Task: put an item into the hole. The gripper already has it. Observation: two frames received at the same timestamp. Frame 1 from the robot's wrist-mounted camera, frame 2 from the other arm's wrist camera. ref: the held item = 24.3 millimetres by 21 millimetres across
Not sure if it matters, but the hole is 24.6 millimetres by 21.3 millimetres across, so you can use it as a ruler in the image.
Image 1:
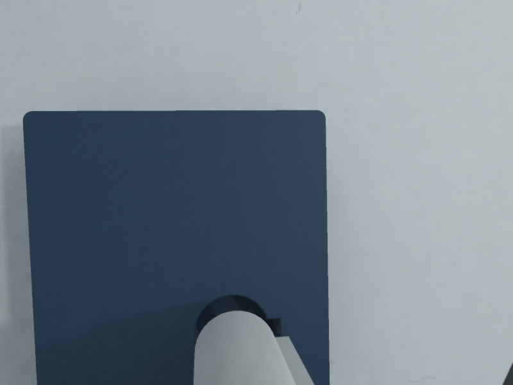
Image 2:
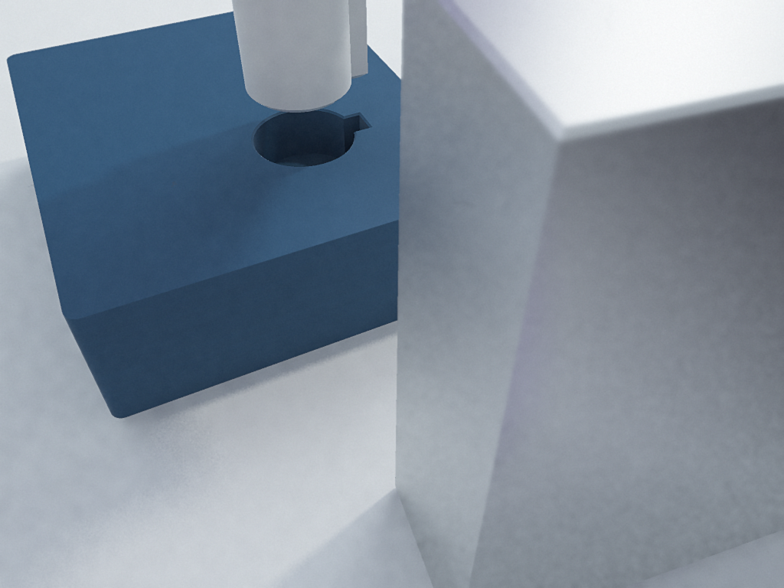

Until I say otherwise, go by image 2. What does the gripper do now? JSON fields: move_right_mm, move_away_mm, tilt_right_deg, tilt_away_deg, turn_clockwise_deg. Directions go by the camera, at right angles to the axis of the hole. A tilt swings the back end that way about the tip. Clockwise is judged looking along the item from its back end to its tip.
{"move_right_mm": 0.0, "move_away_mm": -0.1, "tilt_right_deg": 0, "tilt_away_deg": 0, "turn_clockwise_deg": 0}
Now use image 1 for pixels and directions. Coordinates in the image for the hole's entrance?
(232, 332)
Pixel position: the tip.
(235, 348)
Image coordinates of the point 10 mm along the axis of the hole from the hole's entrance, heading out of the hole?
(235, 347)
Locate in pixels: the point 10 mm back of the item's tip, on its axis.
(239, 367)
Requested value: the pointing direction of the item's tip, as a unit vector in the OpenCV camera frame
[-0.14, -0.05, 0.99]
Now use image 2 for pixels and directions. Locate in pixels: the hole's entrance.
(303, 135)
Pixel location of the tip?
(299, 87)
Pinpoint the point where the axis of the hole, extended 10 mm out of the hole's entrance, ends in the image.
(299, 93)
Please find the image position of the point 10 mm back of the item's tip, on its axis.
(294, 39)
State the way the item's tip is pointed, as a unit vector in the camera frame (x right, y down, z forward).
[-0.01, 0.69, 0.72]
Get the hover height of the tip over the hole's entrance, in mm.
11.3
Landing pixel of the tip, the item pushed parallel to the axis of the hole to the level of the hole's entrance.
(303, 135)
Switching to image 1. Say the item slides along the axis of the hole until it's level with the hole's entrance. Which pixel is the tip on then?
(232, 332)
